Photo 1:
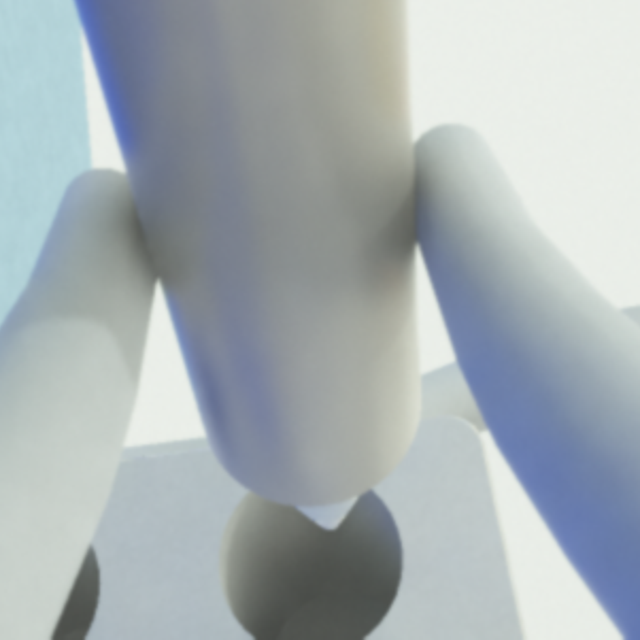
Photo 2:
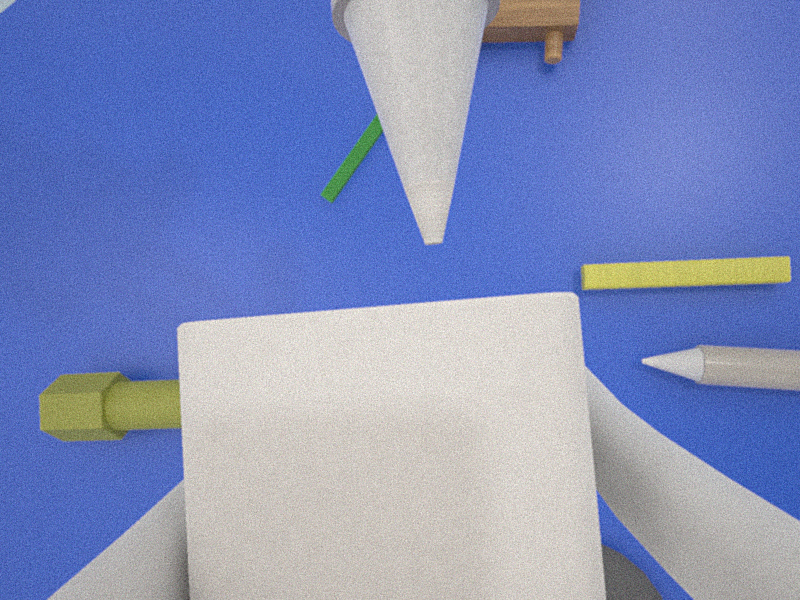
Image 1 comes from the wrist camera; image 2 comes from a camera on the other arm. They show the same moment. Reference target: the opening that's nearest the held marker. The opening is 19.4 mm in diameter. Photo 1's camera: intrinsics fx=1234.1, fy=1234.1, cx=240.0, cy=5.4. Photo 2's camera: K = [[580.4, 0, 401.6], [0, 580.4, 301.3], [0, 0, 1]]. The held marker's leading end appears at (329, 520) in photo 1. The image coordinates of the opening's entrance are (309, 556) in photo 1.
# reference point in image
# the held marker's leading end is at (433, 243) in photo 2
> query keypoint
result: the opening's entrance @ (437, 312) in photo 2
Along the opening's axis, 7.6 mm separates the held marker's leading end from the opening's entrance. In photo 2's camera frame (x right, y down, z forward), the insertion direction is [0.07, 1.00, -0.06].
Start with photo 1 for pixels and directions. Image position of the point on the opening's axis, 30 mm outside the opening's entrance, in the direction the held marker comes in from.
(269, 427)

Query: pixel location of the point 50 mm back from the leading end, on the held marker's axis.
(283, 237)

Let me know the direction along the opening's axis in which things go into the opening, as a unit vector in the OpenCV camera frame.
[0.16, 0.69, 0.70]

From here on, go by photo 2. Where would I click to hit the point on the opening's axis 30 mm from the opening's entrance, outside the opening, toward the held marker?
(418, 62)

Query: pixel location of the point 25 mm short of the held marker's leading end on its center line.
(416, 23)

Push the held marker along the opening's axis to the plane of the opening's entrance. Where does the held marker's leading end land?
(438, 310)

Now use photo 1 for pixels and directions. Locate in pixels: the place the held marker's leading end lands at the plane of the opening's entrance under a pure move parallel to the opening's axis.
(337, 549)

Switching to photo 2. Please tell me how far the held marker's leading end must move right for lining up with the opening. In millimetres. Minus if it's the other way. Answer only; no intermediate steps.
-0.1

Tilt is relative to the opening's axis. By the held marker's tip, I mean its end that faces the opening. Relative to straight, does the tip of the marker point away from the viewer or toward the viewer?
away

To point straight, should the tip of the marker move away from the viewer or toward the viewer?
toward

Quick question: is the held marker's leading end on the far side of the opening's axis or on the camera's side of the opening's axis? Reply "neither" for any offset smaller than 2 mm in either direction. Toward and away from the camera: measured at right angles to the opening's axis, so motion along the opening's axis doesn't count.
camera's side

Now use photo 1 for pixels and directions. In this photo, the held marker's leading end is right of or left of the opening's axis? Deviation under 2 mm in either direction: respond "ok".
right
